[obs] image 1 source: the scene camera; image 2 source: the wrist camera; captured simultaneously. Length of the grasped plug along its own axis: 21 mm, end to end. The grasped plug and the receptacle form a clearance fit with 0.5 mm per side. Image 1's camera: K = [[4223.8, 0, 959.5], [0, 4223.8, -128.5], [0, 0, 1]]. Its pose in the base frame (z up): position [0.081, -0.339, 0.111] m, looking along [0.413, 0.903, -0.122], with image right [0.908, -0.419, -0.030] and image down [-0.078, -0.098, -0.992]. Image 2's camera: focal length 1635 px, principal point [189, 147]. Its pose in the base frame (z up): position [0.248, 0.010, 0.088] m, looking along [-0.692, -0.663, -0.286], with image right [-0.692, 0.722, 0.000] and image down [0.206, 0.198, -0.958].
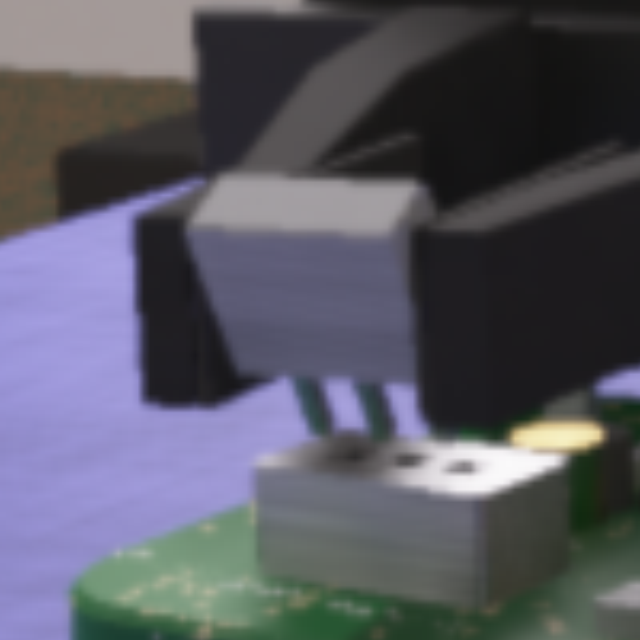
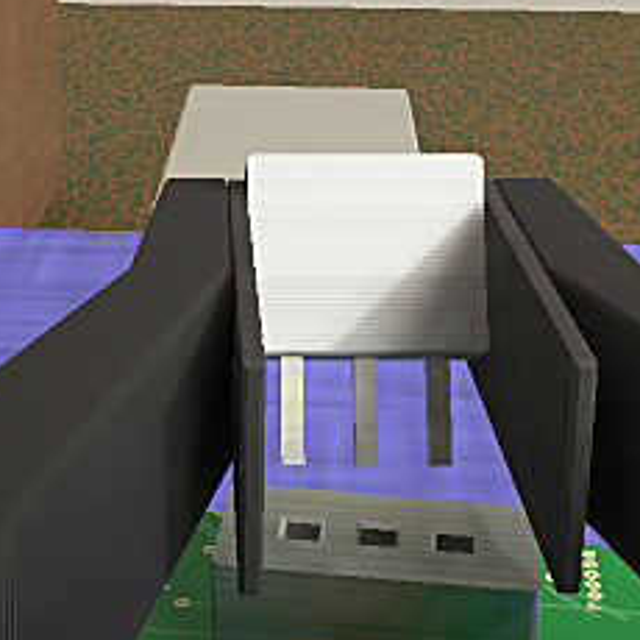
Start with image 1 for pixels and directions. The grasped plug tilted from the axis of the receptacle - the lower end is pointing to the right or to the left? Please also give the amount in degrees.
13 degrees right
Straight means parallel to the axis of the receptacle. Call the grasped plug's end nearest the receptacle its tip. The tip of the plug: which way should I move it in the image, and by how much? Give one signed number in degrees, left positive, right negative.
13°
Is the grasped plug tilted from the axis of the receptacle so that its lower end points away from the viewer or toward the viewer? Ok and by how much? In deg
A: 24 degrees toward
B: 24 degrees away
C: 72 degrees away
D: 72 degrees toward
B
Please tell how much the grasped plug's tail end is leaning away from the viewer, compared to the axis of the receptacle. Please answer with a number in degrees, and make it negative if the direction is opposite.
-24
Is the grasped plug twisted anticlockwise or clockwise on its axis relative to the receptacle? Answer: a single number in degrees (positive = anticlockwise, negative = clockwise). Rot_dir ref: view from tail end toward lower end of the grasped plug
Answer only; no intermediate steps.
9
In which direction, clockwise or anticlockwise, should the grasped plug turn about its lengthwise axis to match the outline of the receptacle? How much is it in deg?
9 degrees clockwise
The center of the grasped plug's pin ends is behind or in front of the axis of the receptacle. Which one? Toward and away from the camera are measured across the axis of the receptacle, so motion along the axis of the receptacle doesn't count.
in front
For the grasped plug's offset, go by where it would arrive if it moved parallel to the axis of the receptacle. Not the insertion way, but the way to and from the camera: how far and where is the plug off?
3.7 mm too close to the camera
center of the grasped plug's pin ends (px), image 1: [385, 434]
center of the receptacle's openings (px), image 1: [409, 460]
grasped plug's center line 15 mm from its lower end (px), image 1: [328, 273]
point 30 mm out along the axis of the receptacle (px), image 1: [389, 54]
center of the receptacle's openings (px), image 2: [377, 534]
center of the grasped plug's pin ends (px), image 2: [366, 465]
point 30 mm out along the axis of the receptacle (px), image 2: [393, 101]
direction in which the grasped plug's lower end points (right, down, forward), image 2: [0.00, 0.98, -0.19]
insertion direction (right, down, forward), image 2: [0.00, 0.96, 0.29]
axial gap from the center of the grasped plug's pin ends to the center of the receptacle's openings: 3.0 mm
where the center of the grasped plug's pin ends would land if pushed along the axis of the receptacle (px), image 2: [364, 504]
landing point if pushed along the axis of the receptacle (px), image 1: [387, 474]
